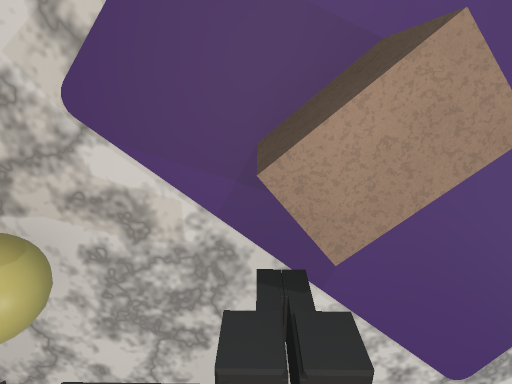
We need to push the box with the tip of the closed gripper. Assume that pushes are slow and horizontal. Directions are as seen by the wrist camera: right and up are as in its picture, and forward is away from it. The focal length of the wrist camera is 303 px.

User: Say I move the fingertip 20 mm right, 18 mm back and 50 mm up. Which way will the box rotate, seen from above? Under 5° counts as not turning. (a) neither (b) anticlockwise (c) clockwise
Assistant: a
